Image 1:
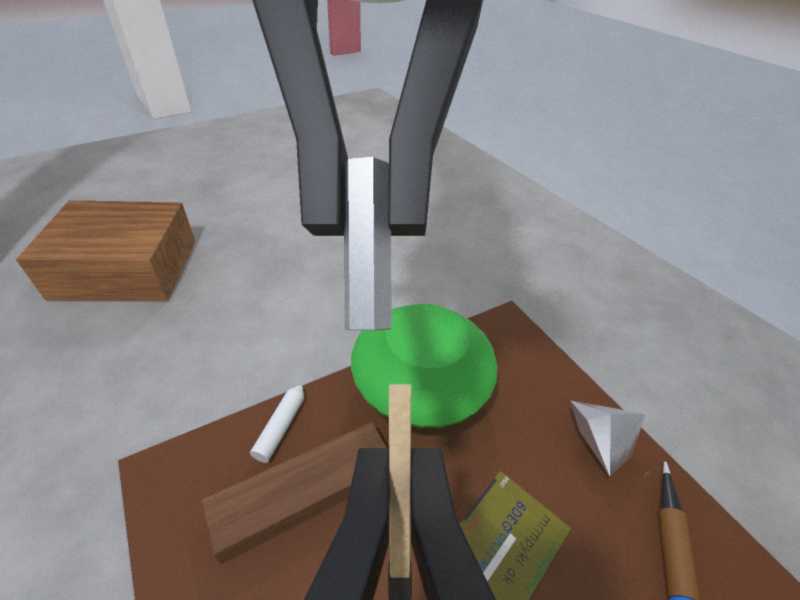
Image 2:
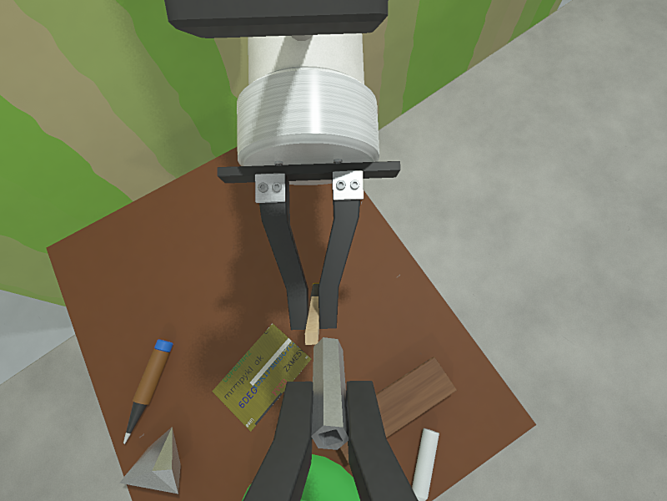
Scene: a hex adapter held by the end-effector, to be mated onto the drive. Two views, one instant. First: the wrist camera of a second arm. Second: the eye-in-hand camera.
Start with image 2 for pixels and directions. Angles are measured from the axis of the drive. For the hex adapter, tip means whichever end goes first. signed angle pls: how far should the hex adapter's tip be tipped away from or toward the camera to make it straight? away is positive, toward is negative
+17°
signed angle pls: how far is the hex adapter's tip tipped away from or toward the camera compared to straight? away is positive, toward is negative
-17°
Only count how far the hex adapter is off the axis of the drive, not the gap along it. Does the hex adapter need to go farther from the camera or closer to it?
Farther from the camera, by 4 mm.
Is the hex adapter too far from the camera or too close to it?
Too close to the camera, by 4 mm.
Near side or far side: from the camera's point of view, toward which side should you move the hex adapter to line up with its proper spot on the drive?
Far side
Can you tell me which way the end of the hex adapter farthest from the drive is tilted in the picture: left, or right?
Right
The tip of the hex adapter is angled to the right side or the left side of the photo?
It is angled to the left side.
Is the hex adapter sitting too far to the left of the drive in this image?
No
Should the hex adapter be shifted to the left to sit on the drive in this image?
Yes
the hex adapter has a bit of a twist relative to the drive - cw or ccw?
ccw
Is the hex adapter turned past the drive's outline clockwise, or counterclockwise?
counterclockwise
